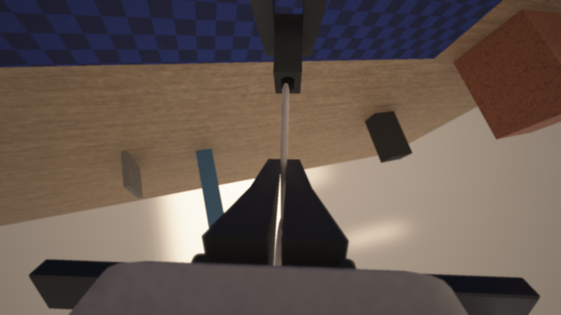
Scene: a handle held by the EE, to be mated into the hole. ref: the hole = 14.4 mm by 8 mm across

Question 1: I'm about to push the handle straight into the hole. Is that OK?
Not yet. Shift the handle 2 mm toward the camera. Then push it straight in.
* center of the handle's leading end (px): (286, 86)
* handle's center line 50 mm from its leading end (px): (283, 167)
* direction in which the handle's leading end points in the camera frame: [0.03, -0.96, 0.28]
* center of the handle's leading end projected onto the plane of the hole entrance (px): (286, 85)
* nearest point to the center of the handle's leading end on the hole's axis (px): (287, 84)
